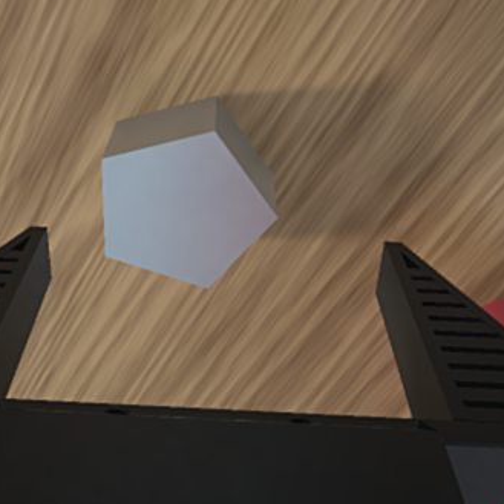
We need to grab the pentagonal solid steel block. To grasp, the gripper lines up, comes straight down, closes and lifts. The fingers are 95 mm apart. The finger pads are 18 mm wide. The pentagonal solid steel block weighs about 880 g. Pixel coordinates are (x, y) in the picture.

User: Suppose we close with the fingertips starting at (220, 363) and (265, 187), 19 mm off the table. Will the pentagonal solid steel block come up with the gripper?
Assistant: No
